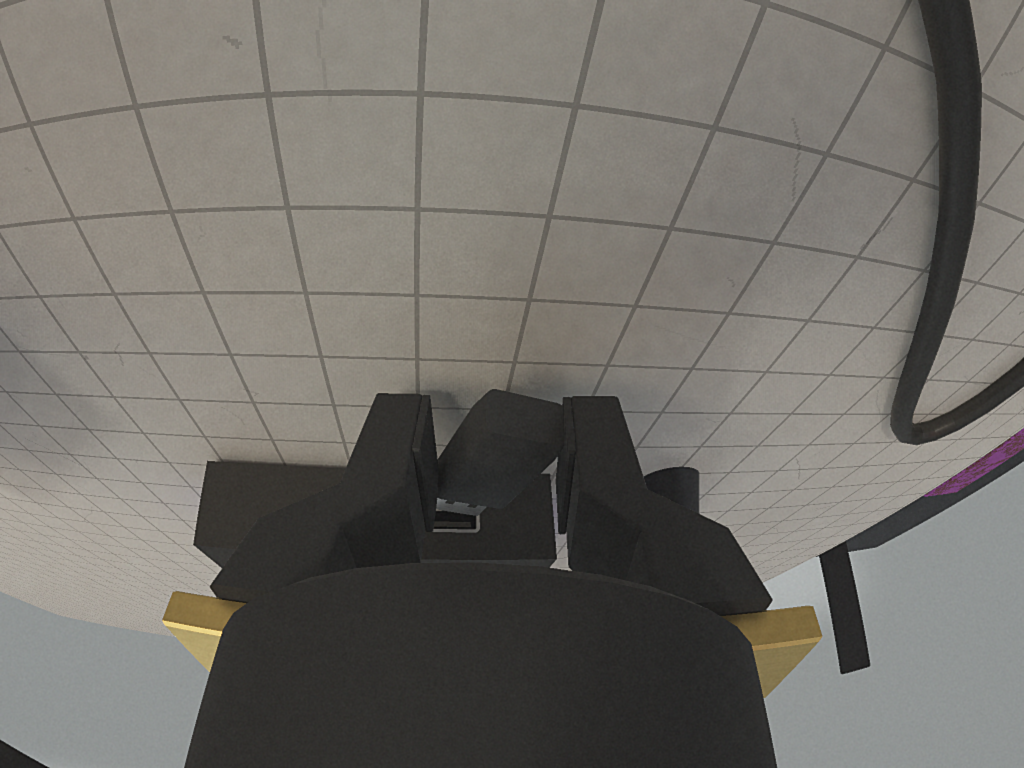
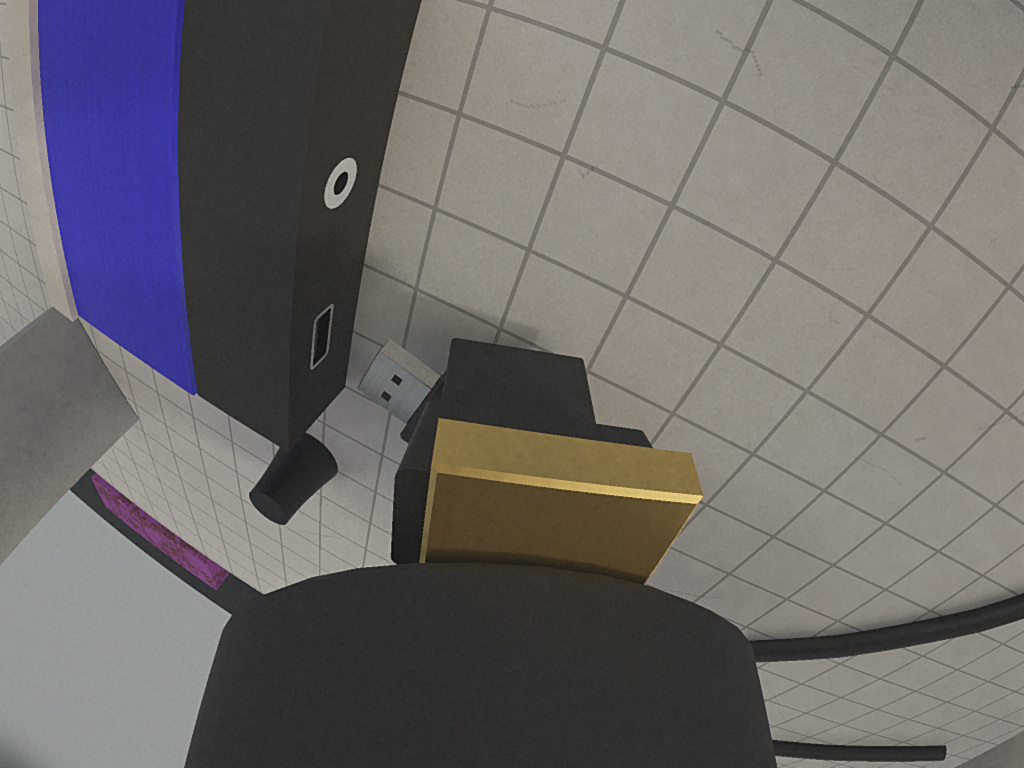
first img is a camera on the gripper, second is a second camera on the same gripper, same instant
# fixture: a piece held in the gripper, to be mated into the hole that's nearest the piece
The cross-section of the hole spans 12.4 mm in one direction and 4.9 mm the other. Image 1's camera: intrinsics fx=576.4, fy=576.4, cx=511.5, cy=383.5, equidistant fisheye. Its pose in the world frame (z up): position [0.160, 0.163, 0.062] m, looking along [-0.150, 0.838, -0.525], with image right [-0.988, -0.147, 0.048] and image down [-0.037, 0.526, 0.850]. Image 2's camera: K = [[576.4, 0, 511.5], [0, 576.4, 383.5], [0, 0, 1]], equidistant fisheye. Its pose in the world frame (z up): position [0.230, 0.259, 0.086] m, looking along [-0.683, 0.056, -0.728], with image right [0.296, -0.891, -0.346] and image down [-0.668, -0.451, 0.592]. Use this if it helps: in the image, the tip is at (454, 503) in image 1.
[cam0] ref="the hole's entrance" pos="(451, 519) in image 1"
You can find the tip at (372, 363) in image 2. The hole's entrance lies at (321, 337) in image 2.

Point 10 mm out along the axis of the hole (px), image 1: (454, 506)
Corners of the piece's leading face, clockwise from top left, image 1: (430, 490), (478, 498), (478, 516), (428, 508)
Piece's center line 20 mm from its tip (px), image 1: (483, 469)
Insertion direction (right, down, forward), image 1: [-0.15, 0.53, 0.84]
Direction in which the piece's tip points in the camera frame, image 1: [-0.38, 0.52, 0.77]
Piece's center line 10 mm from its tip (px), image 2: (415, 394)
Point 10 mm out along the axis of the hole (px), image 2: (364, 360)
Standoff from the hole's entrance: 11.8 mm
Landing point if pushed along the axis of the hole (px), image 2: (321, 336)
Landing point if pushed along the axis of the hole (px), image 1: (451, 519)

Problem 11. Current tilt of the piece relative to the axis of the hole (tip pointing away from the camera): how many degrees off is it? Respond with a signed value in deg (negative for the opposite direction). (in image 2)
-11

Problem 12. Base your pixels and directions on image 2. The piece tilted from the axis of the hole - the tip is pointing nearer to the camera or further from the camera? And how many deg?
11° nearer

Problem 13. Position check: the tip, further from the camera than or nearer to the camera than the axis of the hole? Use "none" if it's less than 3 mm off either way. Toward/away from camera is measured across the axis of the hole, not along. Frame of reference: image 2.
none

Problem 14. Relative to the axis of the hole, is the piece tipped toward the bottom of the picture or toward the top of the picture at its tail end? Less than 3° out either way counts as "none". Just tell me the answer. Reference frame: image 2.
Down

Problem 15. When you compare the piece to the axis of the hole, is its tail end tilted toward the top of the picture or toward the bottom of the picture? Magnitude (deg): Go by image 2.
8° down

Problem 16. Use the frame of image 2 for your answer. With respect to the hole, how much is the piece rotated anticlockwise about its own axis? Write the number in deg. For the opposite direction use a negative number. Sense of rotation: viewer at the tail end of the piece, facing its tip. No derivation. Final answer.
-3

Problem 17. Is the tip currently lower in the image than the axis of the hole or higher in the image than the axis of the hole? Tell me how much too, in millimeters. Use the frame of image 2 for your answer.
0.2 mm higher

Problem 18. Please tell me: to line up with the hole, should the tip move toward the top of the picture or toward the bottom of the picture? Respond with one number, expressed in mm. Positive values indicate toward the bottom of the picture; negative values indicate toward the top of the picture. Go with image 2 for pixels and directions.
0.2
